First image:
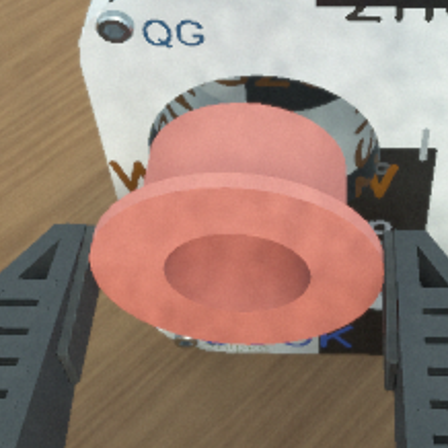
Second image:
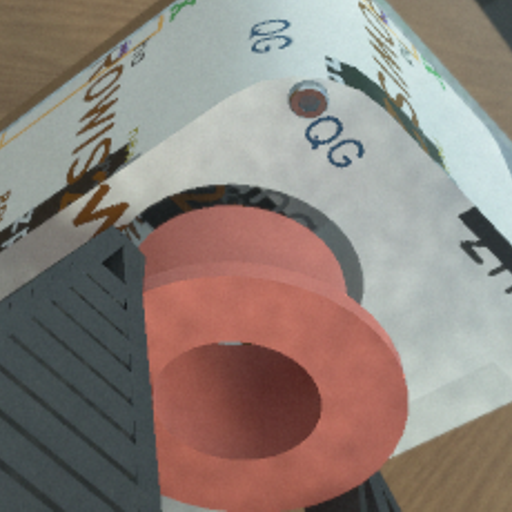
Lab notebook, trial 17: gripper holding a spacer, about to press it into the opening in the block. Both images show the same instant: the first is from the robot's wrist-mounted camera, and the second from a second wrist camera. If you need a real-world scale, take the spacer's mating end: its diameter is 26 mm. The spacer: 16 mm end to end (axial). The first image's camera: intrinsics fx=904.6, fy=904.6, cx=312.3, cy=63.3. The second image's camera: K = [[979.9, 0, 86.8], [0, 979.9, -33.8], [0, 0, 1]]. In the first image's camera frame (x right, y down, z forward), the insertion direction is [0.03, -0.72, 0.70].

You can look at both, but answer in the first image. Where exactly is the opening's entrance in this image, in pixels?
(264, 155)

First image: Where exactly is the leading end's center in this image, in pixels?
(247, 168)

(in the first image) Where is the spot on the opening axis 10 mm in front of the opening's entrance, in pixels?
(259, 216)

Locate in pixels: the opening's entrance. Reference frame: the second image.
(233, 285)

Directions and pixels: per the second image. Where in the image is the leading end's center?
(234, 291)

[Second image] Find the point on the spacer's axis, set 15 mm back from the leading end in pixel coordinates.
(236, 394)

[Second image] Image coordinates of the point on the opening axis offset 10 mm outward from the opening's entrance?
(234, 348)

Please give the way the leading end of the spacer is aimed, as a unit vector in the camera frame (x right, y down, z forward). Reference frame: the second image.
[0.12, -0.44, 0.89]

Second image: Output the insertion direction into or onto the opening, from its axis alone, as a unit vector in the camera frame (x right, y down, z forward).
[0.12, -0.44, 0.89]

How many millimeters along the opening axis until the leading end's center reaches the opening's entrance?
3.6 mm

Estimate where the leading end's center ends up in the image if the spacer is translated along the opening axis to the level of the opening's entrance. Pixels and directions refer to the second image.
(233, 270)

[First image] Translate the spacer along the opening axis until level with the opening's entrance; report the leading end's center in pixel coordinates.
(249, 147)

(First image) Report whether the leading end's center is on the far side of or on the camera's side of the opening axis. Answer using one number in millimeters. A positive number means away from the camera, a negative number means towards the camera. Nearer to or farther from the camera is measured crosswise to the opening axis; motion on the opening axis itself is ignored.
-1.4

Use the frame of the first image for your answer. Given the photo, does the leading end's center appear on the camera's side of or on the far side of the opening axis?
Camera's side

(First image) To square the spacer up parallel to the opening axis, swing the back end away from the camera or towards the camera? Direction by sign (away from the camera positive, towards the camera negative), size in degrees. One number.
0

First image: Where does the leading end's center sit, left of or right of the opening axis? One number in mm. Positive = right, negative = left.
-2.0

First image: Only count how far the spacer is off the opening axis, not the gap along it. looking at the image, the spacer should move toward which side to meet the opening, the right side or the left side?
the right side

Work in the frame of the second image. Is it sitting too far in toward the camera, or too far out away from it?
Too far in toward the camera
